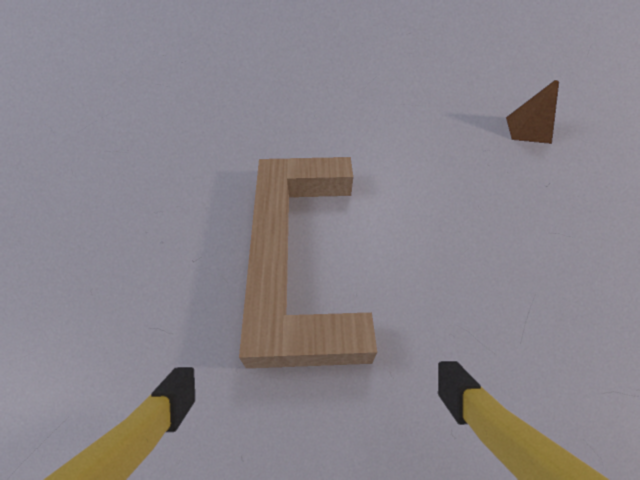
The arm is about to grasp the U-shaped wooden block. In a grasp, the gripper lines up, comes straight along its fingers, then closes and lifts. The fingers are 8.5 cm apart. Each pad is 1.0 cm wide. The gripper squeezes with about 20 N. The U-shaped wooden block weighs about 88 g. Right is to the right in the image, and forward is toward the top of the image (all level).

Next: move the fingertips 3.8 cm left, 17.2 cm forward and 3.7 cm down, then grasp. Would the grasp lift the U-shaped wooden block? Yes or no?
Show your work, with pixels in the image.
Open fingertips: [209, 148] and [325, 147]
Their height above the table: 5.2 cm
Way in: clear.
Between the pads: nothing. They close 3.4 cm short of it.
Answer: No

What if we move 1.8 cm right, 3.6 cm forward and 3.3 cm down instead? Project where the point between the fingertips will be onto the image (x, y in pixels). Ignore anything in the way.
[353, 321]

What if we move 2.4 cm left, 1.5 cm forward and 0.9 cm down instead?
[257, 346]

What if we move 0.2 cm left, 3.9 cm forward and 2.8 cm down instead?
[314, 310]

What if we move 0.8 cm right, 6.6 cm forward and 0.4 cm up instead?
[335, 226]
